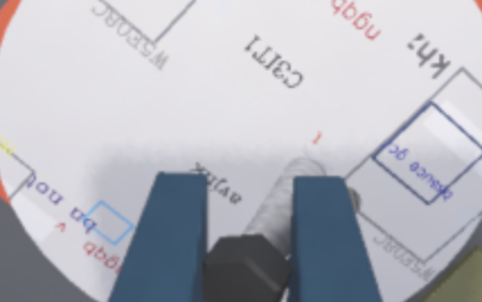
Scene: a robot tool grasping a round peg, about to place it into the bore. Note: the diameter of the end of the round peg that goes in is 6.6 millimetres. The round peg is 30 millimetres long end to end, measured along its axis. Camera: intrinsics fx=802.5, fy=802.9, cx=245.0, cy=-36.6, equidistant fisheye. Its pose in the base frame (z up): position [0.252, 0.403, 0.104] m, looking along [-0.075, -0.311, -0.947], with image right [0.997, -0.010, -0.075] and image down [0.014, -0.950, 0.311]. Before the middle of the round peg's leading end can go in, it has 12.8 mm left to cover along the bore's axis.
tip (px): [305, 176]
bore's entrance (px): [340, 203]
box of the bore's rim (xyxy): [318, 185, 361, 221]
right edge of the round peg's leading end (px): [327, 176]
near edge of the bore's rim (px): [337, 185]
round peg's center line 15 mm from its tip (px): [274, 229]
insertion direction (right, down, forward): [0.02, -0.26, 0.97]
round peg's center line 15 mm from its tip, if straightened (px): [311, 232]
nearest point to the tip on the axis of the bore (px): [346, 246]
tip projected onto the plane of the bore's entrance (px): [302, 136]
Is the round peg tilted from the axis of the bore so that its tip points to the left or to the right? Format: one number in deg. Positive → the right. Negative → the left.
+18
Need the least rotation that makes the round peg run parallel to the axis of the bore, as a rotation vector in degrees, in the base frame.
[0, 18, -1]
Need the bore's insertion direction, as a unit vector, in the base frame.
[-0.05, -0.06, -1.00]
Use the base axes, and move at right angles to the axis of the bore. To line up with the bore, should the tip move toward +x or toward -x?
+x
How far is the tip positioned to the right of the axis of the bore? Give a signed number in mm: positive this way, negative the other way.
-4.8
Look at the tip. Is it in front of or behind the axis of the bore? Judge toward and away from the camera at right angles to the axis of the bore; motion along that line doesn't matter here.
in front
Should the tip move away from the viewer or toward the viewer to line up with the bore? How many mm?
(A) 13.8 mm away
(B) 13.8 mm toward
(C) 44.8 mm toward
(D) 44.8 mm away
A
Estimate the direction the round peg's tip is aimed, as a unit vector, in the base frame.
[0.26, -0.06, -0.96]
